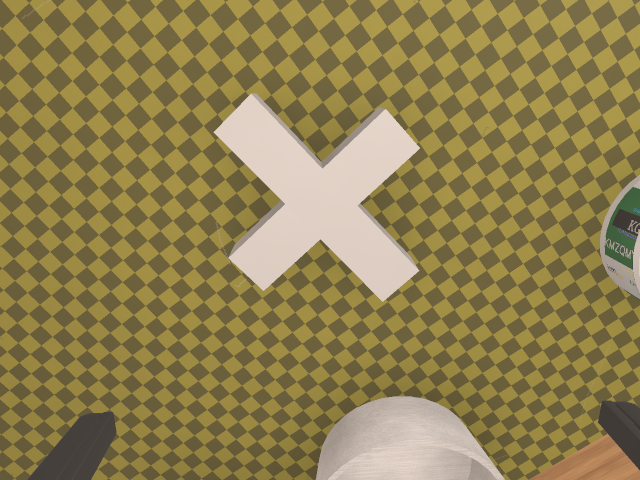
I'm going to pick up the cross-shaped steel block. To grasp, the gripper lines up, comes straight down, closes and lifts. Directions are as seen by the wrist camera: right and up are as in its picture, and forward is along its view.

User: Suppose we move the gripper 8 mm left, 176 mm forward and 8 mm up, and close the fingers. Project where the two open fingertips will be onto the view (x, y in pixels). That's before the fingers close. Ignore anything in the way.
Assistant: (229, 293) and (409, 289)

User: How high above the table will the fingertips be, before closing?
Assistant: 6 mm

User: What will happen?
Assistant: A finger catches its edge, and pushes it aside.

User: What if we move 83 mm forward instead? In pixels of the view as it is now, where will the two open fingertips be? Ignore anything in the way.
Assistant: (206, 340) and (475, 335)

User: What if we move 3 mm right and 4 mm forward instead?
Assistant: (136, 414) and (600, 404)

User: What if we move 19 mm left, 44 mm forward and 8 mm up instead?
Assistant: (113, 340) and (454, 333)

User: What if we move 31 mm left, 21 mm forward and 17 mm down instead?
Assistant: (29, 459) and (434, 449)
